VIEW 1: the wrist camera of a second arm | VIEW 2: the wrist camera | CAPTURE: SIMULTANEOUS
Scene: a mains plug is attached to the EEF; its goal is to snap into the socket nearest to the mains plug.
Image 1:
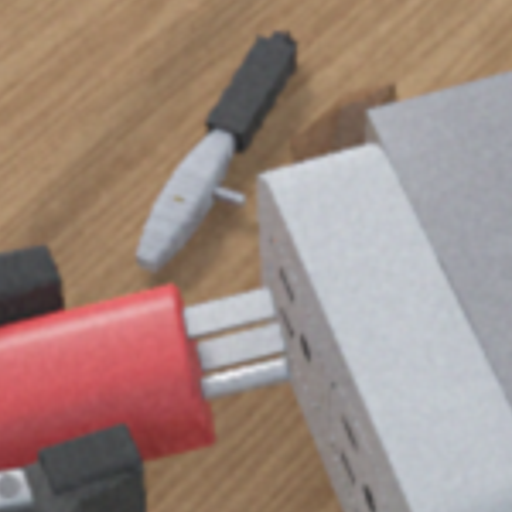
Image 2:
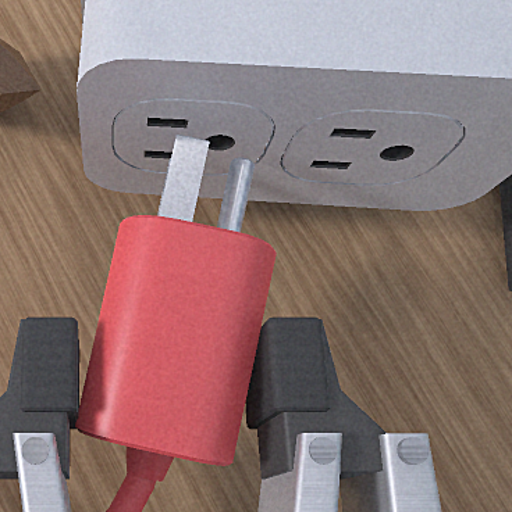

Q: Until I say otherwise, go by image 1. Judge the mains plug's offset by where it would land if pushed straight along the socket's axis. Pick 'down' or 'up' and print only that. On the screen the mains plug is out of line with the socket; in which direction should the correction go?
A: up

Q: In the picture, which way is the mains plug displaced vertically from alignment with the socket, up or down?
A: Down

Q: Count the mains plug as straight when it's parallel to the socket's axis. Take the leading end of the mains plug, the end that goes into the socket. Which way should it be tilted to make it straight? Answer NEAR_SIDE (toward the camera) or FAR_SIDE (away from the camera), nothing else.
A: FAR_SIDE

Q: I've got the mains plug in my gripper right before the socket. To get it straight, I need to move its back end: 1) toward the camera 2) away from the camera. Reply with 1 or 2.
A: 1

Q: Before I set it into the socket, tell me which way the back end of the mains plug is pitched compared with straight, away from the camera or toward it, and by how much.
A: Away from the camera by 11.4°

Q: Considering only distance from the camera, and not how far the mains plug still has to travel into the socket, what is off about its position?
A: It is too close to the camera

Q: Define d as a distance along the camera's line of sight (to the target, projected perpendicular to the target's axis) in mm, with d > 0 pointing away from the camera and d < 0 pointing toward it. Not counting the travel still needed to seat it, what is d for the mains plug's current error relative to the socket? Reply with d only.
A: -4.3

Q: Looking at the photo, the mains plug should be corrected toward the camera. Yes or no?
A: No

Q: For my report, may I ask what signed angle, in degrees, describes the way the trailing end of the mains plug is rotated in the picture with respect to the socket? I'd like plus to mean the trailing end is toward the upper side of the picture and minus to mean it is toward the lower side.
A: +2.2°
